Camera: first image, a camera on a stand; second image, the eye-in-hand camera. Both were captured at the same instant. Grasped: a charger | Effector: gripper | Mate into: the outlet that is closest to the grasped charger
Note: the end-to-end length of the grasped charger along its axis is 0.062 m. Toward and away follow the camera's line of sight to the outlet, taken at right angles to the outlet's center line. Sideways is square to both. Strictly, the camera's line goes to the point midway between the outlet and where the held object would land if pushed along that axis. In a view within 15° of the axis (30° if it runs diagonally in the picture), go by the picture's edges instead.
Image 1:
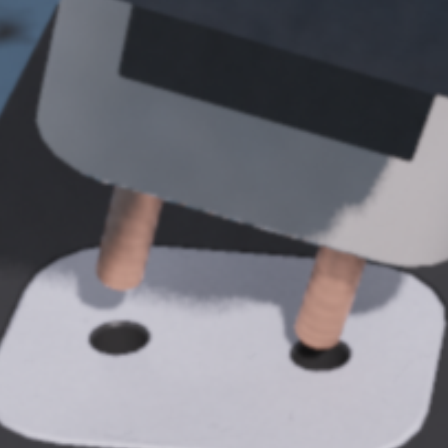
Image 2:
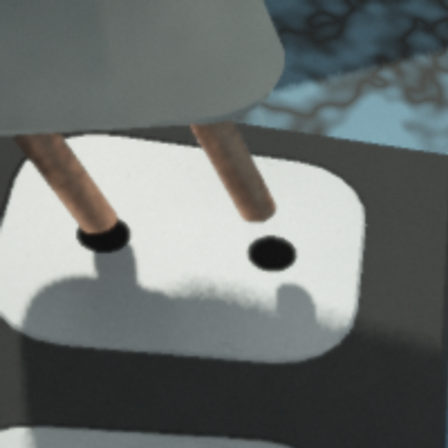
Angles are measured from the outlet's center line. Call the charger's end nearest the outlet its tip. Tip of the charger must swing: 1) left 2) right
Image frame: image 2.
1

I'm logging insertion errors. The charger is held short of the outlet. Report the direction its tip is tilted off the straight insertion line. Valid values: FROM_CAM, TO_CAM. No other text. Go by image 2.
TO_CAM
